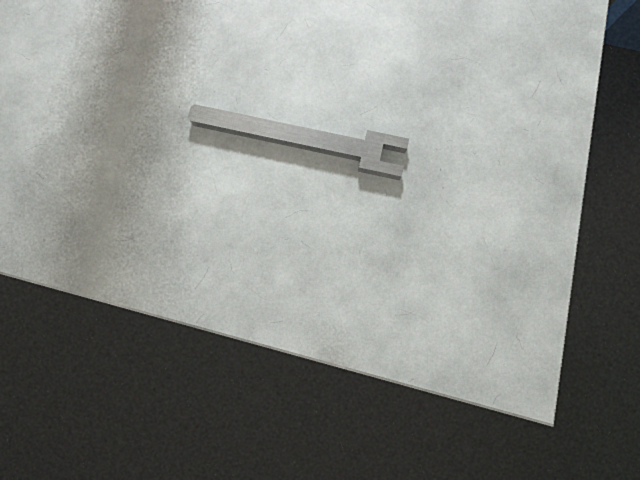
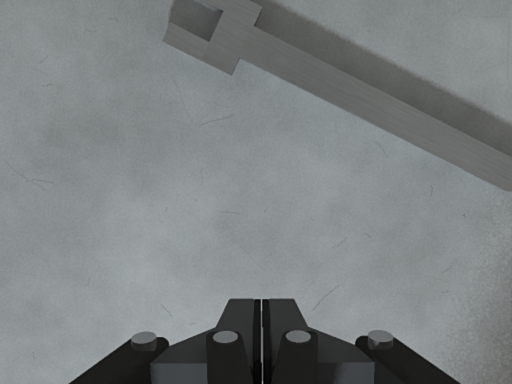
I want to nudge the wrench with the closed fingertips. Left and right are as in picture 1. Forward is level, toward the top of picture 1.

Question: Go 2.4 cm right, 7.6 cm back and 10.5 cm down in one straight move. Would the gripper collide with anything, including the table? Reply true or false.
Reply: false
